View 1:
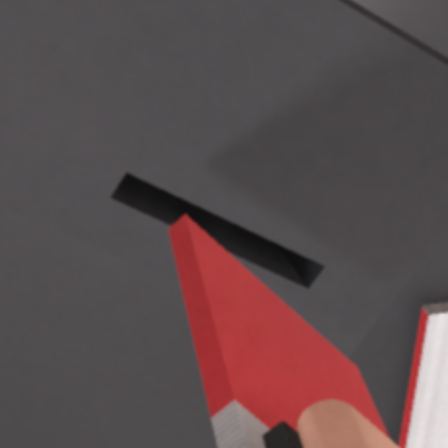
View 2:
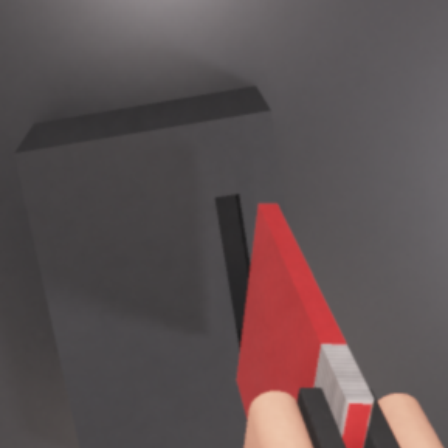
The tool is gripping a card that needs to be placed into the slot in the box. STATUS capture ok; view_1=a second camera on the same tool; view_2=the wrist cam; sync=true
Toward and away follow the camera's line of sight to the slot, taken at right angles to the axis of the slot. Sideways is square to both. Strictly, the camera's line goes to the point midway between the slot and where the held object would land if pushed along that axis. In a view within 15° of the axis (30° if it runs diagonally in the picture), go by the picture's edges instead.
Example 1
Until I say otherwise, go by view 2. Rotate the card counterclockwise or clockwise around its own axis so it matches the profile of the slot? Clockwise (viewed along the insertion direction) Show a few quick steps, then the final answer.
Across its leading end, its midline runs from (246, 295) to (264, 295)
Matched to the slot, that would run from (246, 296) to (264, 293)
So it's rolled about 13° clockwise
So: counterclockwise

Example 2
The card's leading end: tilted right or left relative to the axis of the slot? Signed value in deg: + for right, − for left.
-3

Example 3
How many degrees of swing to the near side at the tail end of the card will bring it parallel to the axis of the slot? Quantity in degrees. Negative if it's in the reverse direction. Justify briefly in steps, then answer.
If it were straight, the card would be seen about 26° from end-on
It's seen about 35° from end-on
Its tail end leans 35 - 26 = 9° to the far side, so its leading end points to the near side
So: +9

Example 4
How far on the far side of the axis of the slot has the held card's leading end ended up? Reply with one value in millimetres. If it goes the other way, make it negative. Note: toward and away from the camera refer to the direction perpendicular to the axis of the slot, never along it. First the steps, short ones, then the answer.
View 2: leading end at (255, 295), slot at (241, 287)
View 1: leading end at (265, 299), slot at (221, 233)
Let g be the gap along the axis, d the offset away from view 2's camera, and s the offset to the right in view 2
s ≈ 1.4 mm
In view 2 it looks 1.1 mm out along the axis: 0.43 g + 0.9 d - 0.01 s = 1.1
In view 1 it looks 7.2 mm out along the axis: 0.6 g - 0.68 d + 0.43 s = 7.2
Solving: g = 8.0 mm, d = -2.6 mm
So: -2.6
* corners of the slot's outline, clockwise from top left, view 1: (126, 172), (325, 266), (308, 289), (109, 197)
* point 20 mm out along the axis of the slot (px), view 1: (302, 361)
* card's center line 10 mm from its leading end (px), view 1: (289, 367)
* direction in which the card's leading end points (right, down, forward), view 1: [0.00, -0.38, 0.92]
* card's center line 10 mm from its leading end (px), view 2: (274, 349)
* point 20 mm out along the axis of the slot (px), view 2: (260, 371)
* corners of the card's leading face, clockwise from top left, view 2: (258, 202), (277, 203), (253, 379), (236, 378)
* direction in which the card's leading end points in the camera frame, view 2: [0.00, -0.38, 0.92]
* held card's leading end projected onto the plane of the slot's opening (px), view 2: (248, 267)
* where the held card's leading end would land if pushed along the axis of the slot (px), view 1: (235, 252)
